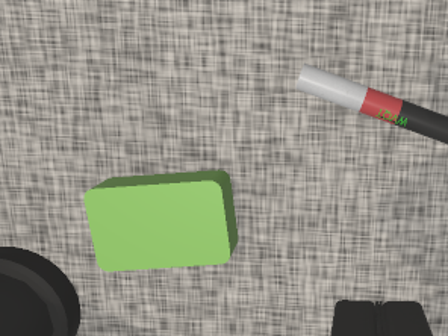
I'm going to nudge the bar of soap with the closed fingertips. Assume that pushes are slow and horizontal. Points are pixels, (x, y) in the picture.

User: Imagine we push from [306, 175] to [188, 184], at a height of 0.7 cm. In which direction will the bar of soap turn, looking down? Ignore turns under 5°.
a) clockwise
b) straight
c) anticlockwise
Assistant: c
